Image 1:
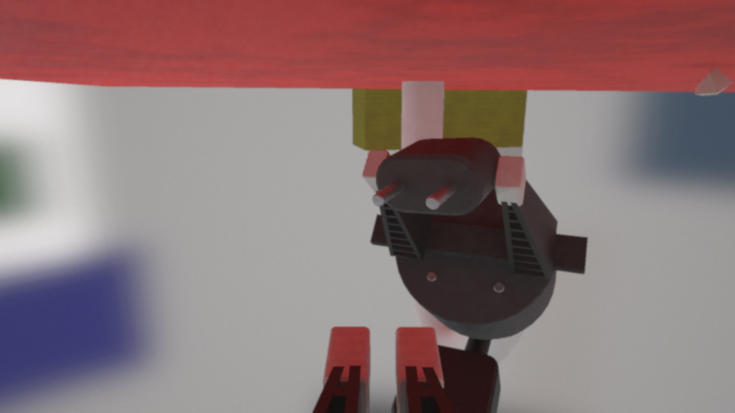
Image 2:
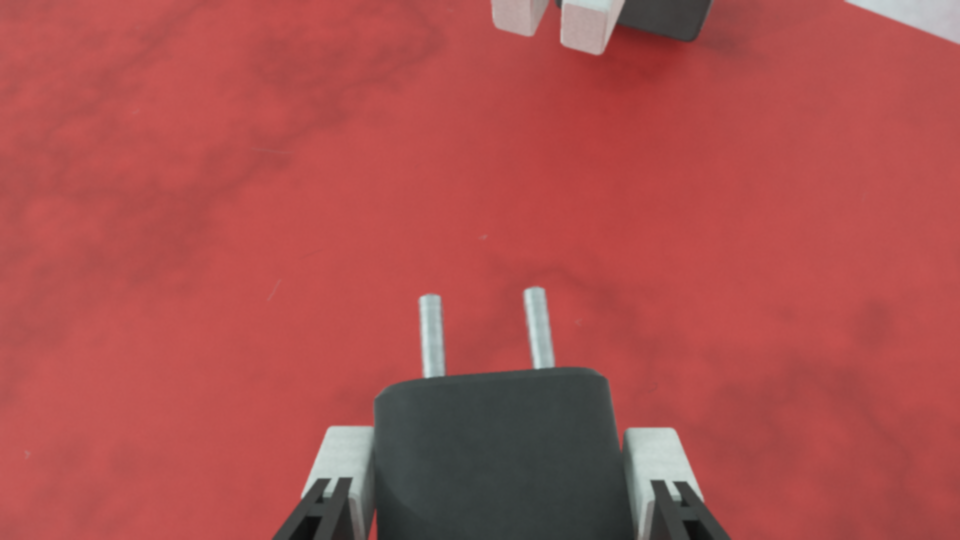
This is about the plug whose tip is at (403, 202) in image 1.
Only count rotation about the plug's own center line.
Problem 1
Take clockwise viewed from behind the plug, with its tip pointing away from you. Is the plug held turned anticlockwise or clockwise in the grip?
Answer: Clockwise

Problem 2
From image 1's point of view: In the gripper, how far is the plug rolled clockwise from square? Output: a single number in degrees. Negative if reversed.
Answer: -4.7

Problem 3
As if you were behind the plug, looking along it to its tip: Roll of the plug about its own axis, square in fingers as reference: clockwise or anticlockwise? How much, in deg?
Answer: Clockwise, 4.7°
